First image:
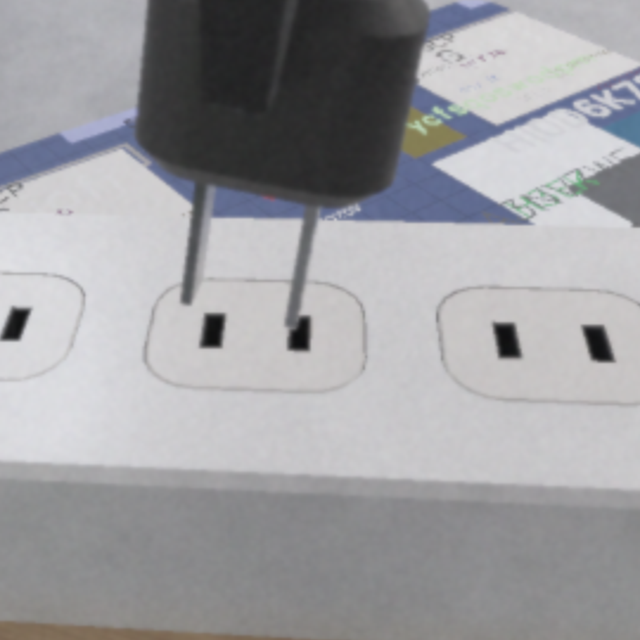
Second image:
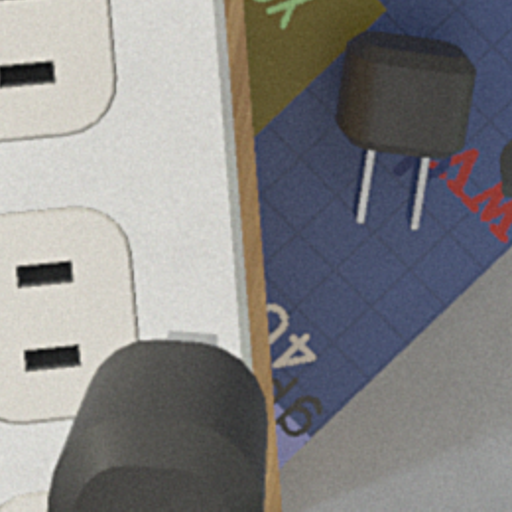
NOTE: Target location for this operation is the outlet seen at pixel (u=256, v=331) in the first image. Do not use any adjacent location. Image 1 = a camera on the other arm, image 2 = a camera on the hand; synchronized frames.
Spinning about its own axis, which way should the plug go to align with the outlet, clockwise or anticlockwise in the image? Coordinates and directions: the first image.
It should go anticlockwise.

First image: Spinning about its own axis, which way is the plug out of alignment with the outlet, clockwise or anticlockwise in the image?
It's out clockwise.

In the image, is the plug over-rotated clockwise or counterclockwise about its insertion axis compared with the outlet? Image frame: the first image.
clockwise

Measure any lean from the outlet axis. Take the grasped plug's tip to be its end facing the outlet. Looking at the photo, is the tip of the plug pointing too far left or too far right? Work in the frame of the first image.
It's pointing too far left.

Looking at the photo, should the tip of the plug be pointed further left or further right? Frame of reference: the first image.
It should be pointed further right.

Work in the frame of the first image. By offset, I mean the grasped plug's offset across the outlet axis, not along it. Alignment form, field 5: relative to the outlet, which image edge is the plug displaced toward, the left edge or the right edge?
Left edge

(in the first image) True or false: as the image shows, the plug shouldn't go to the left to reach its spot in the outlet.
True

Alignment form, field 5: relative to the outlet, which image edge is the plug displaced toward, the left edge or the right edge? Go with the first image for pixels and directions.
Left edge

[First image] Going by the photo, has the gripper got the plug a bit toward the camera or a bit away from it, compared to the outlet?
A bit toward the camera, 20.3 mm.

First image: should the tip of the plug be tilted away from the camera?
yes

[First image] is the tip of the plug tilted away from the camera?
no
